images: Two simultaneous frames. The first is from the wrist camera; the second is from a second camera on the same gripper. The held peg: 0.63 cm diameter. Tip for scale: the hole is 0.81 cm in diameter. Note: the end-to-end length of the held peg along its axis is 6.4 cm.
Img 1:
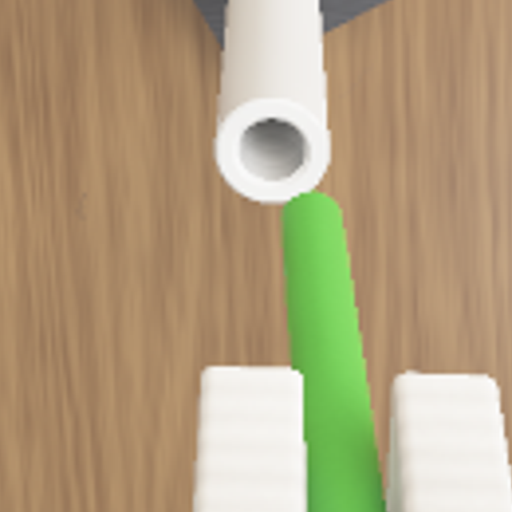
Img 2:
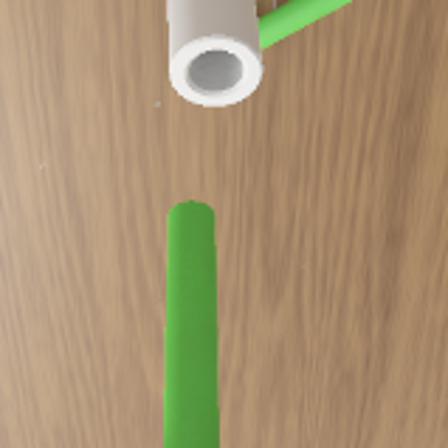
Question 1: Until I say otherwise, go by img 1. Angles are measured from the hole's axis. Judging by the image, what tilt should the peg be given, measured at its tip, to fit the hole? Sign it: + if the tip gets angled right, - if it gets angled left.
2°
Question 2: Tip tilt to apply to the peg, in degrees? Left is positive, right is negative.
-2°
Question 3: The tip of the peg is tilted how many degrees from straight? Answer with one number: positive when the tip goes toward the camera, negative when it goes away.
-2°
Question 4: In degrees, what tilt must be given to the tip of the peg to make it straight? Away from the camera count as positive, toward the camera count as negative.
-2°
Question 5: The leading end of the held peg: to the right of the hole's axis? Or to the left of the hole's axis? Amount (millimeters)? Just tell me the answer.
right, 4.2 mm
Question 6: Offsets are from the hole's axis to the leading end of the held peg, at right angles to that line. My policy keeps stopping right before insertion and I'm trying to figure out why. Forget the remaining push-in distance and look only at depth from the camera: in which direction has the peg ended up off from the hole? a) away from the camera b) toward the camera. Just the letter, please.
b
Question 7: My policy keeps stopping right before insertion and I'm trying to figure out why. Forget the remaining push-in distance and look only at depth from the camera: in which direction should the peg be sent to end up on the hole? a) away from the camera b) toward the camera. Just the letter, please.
a
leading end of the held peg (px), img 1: [311, 219]
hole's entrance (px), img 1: [271, 152]
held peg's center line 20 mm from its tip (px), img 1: [322, 320]
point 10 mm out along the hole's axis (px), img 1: [271, 192]
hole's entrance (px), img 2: [216, 73]
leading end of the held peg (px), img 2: [191, 216]
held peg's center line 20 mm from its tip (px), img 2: [191, 344]
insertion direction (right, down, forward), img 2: [0.06, -0.65, 0.76]
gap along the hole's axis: 24.2 mm
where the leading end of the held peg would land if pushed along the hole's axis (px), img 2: [186, 95]
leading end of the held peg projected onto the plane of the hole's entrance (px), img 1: [307, 119]
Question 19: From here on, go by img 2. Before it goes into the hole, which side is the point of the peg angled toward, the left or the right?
It's angled toward the right.
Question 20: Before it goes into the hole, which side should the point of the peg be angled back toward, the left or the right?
It should be angled back toward the left.
